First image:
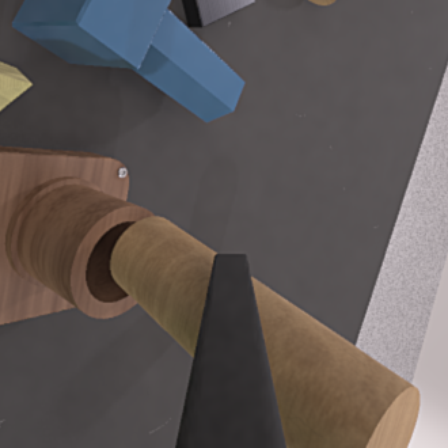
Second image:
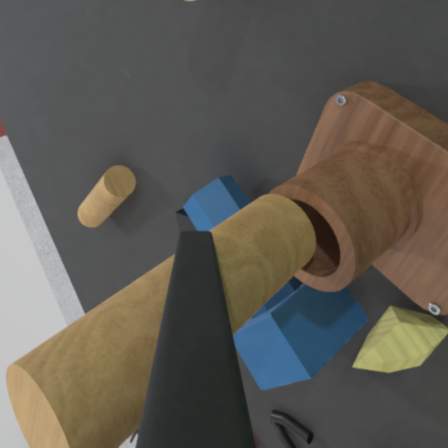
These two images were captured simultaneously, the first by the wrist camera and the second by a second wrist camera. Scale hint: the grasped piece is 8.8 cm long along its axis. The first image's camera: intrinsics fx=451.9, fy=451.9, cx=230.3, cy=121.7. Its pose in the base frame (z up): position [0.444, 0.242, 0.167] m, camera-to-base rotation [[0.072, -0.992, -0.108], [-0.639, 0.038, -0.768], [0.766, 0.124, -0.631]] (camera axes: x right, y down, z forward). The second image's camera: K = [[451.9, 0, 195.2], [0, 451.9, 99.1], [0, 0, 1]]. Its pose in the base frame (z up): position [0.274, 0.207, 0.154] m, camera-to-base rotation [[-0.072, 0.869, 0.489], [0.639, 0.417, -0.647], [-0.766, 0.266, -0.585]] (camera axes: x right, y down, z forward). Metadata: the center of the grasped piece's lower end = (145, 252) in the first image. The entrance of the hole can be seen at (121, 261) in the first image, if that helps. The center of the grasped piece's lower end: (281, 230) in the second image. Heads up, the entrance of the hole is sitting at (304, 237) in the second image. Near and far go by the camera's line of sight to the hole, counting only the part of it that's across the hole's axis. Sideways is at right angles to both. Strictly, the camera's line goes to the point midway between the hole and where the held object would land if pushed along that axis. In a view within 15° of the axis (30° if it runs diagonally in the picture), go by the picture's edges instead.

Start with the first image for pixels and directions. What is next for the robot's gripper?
Swing the grasped piece's rear end 9 degrees toward the top of the picture and 3 degrees further from the camera, pivoting on its tip. Shift the grasped piece 5.7 mm toward the bottom of the picture and 5.5 mm nearer to the camera. Then guide it straight in.
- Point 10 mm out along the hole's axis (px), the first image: (141, 271)
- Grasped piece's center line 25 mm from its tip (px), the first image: (190, 289)
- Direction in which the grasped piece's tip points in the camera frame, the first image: [-0.67, -0.23, 0.71]
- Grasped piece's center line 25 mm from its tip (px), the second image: (235, 266)
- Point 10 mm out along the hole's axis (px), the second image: (284, 252)
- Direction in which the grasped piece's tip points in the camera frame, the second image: [0.67, -0.23, 0.71]
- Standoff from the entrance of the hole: 2.2 mm
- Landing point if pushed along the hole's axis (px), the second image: (285, 227)
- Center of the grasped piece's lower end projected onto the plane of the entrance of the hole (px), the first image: (141, 250)
